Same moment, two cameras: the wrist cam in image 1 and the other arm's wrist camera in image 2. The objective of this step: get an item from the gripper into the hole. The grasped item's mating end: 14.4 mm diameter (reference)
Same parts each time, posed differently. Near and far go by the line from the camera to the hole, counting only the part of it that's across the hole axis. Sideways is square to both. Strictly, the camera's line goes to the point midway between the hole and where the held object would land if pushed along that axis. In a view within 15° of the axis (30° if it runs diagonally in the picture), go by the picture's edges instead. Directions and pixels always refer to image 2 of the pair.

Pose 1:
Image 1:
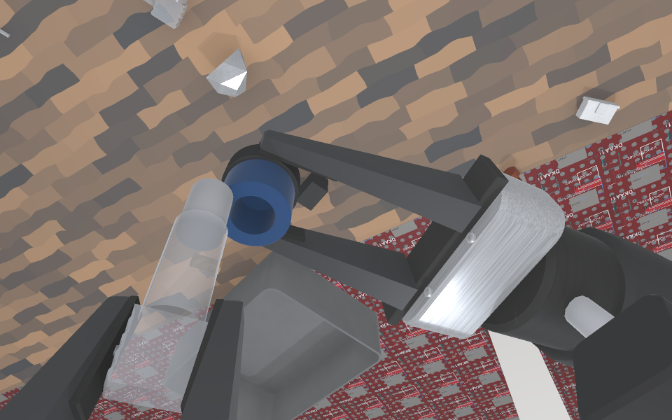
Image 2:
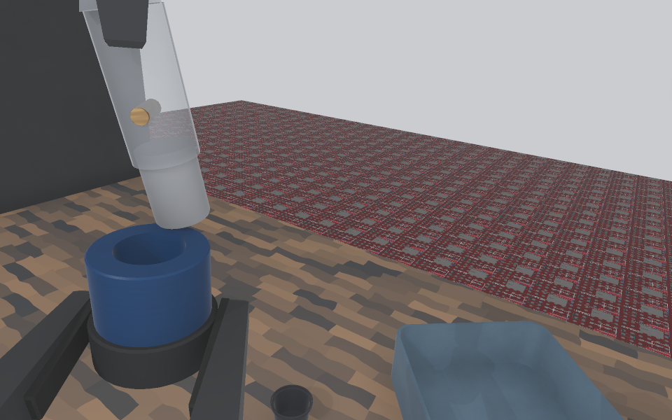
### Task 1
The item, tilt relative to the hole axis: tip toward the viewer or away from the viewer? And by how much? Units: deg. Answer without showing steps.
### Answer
Away, 1 degree
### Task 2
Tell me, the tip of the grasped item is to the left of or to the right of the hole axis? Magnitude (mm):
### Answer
Right, 8 mm
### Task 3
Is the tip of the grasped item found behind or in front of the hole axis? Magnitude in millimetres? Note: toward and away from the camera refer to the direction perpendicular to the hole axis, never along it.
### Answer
Behind, 14 mm
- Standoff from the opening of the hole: 1 mm

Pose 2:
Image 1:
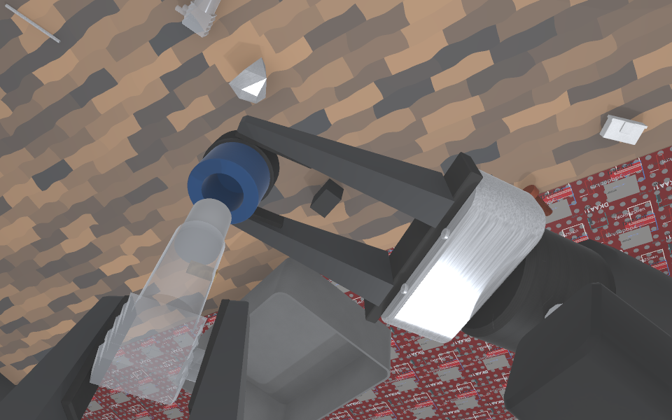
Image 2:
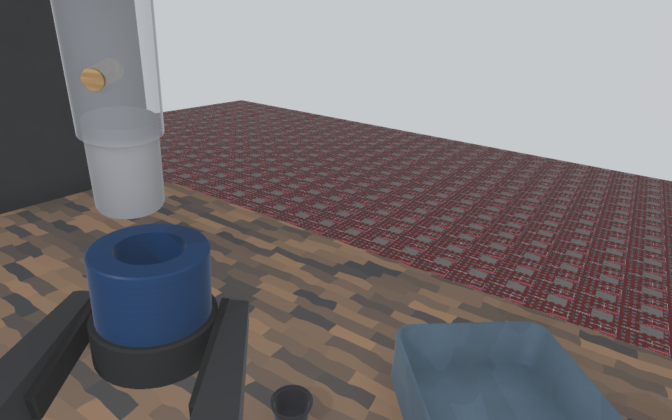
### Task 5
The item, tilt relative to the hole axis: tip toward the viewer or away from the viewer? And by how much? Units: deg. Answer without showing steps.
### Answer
Away, 7 degrees
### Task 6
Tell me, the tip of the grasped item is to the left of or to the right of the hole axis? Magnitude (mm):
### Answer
Left, 3 mm
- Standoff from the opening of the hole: 12 mm

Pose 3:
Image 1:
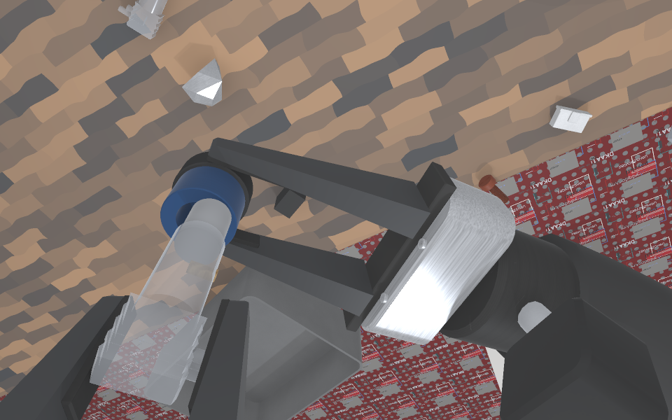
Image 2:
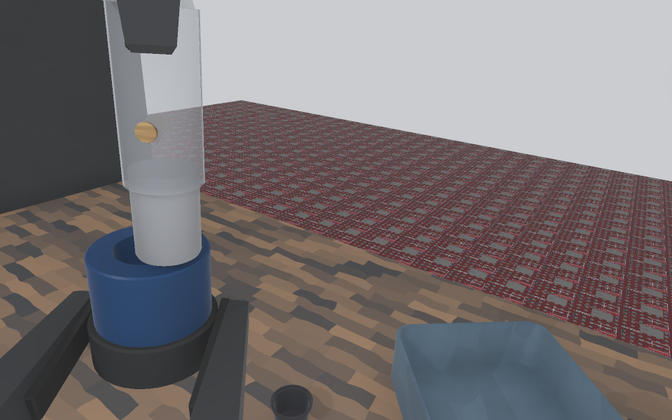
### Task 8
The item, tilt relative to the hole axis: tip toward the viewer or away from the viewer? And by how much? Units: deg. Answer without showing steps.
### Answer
0 degrees
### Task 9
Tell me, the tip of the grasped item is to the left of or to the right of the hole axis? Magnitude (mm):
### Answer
Right, 4 mm
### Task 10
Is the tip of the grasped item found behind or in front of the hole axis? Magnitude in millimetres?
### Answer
In front, 5 mm
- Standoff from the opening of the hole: 1 mm

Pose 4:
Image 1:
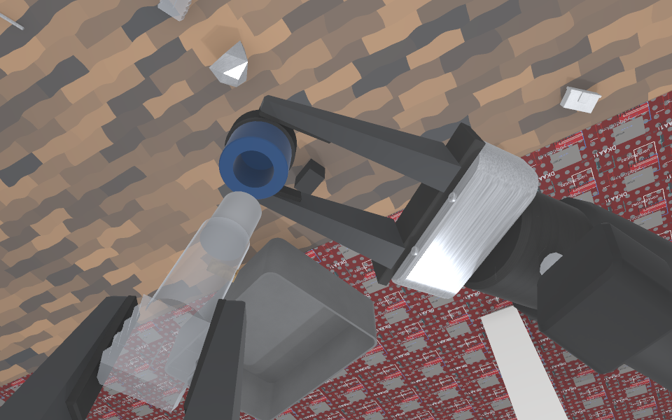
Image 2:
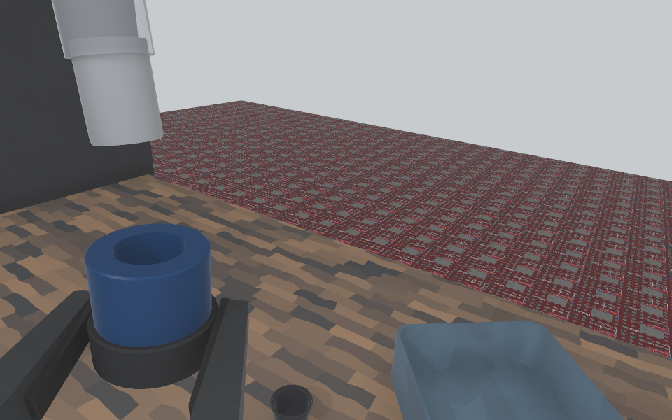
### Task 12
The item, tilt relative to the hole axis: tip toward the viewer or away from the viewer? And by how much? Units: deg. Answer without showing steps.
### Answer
Toward, 9 degrees
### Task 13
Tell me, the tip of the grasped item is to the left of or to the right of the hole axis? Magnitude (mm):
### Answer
Left, 2 mm
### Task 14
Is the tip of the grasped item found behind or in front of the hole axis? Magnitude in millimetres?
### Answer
0 mm
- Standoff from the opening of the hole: 26 mm

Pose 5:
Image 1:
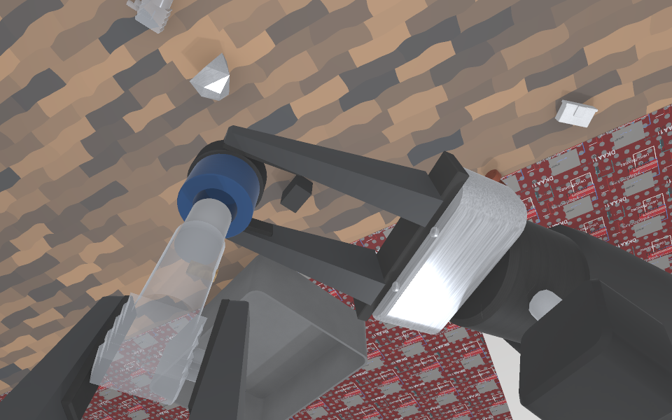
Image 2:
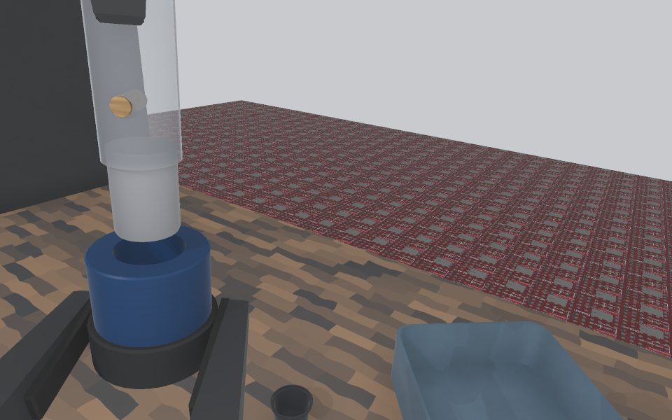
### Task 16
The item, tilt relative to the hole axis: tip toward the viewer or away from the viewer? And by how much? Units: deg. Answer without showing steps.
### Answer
0 degrees
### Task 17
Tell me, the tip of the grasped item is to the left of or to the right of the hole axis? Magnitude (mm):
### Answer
0 mm
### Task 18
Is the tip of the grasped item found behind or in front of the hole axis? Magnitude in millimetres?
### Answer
0 mm
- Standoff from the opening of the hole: 5 mm
